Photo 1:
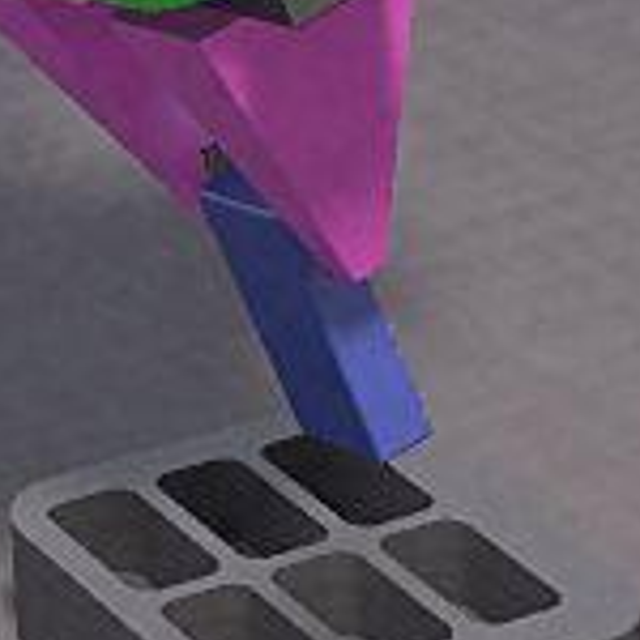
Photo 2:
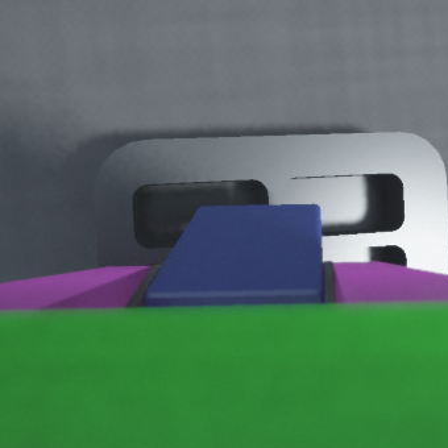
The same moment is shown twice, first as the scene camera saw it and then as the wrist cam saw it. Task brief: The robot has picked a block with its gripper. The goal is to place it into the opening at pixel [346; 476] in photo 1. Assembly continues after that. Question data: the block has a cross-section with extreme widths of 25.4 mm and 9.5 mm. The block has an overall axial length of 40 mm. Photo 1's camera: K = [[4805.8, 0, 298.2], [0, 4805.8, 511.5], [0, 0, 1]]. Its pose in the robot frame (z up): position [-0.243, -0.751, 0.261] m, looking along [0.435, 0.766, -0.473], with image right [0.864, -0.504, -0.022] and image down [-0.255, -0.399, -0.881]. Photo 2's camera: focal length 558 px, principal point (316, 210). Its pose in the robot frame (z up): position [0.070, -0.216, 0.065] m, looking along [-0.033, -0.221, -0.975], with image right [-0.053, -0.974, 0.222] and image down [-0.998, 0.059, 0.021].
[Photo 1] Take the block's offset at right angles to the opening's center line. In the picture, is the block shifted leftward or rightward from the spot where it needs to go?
It's shifted rightward.
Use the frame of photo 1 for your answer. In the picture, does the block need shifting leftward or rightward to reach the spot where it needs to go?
It needs shifting leftward.
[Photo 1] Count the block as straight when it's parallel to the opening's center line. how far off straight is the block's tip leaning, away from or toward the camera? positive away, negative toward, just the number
-3.0°
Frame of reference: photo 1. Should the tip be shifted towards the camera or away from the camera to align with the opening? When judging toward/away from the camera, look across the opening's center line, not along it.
Away
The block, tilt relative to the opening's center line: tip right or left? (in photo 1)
Right
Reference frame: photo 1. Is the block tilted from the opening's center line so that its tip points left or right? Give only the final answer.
Right
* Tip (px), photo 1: (367, 432)
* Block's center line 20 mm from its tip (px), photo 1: (314, 312)
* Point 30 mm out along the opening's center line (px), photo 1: (342, 289)
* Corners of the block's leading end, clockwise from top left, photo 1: (304, 431), (351, 402), (432, 434), (384, 464)
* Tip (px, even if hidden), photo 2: (260, 225)
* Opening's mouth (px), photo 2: (202, 213)
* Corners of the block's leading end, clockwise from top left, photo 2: (200, 207), (317, 205), (318, 243), (203, 245)
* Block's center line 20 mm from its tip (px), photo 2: (250, 264)
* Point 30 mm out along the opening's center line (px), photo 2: (207, 217)
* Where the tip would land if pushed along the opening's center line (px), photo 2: (253, 223)
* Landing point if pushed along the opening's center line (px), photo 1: (369, 512)
